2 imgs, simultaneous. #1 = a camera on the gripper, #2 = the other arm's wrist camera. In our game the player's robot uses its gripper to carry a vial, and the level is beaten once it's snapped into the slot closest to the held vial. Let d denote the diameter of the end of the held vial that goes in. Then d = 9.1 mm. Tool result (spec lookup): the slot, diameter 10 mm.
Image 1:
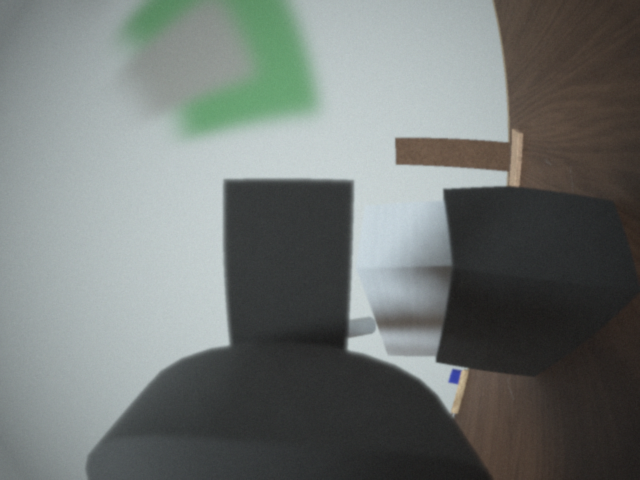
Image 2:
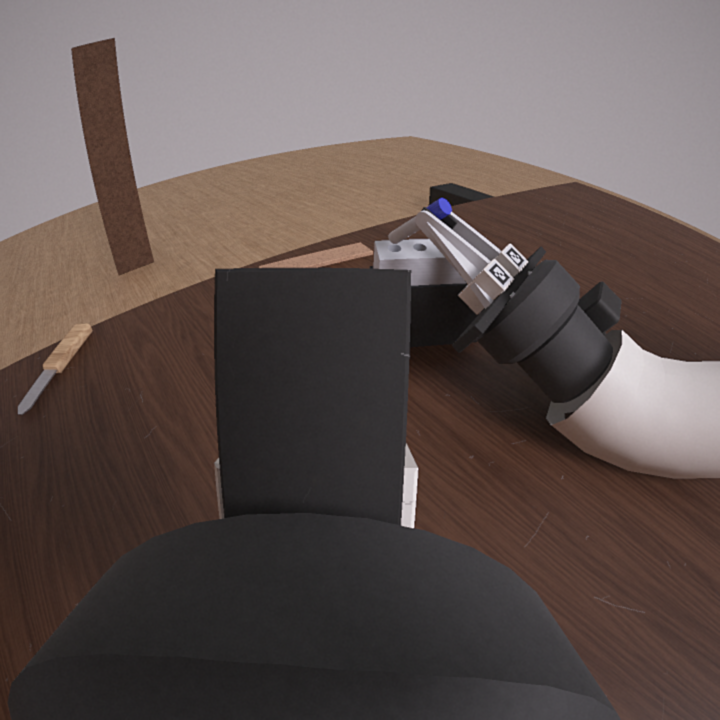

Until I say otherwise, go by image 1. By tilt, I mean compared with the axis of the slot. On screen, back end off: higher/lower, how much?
Lower, 10.6°
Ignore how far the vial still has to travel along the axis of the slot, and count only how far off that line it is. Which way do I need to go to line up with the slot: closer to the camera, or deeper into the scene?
Closer to the camera.
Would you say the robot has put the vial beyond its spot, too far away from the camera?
Yes
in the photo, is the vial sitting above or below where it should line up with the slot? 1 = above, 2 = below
2
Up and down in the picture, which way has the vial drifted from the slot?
Down
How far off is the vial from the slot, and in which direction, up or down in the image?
1 mm down
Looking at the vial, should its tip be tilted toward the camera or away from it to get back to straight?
toward
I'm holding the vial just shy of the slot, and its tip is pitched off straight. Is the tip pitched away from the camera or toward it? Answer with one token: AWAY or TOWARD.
AWAY
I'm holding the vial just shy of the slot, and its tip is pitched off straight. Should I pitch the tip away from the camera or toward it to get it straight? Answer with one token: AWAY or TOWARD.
TOWARD
